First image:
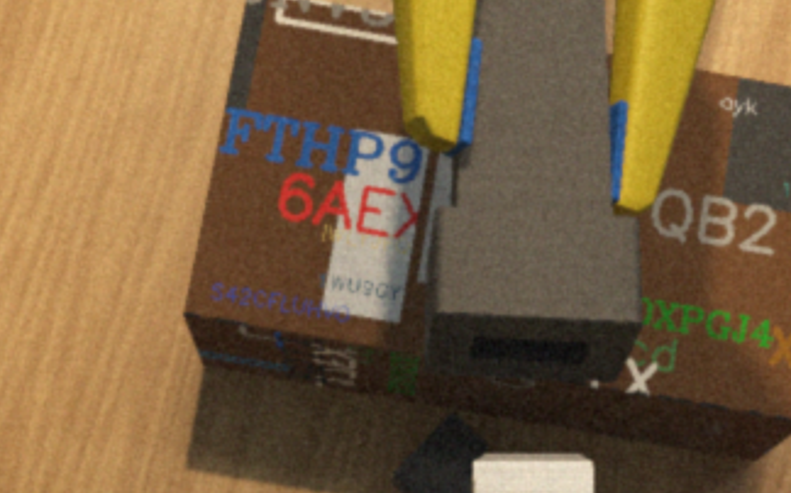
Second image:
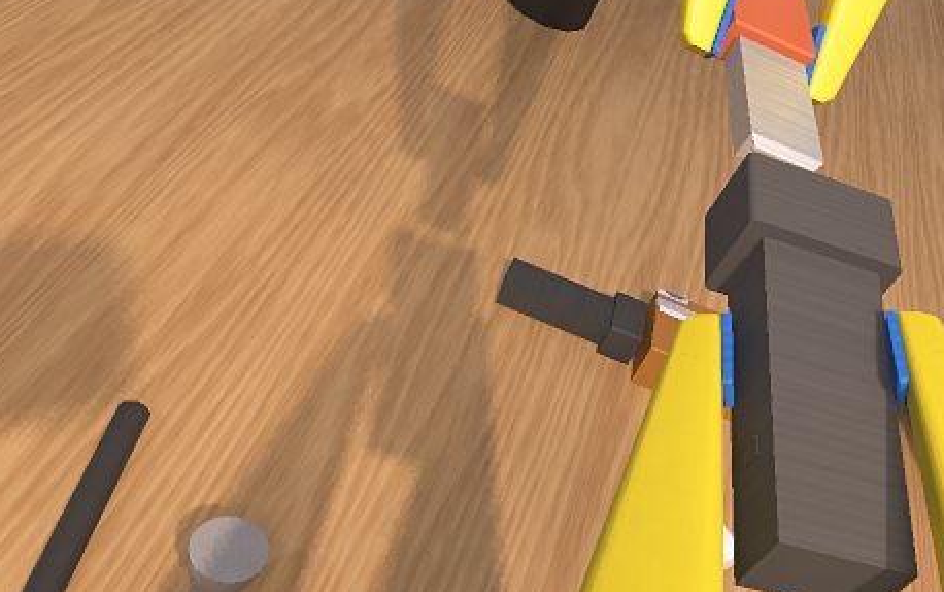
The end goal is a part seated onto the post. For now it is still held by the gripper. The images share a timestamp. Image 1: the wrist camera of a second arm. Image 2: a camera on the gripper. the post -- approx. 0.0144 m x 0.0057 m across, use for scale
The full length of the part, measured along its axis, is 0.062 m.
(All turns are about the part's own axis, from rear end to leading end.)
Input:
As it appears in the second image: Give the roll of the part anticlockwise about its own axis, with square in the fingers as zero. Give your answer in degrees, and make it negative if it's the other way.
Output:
-26.7

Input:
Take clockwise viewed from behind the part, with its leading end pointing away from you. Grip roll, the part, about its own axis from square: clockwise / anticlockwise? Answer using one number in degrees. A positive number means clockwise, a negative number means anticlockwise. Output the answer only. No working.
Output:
26.7
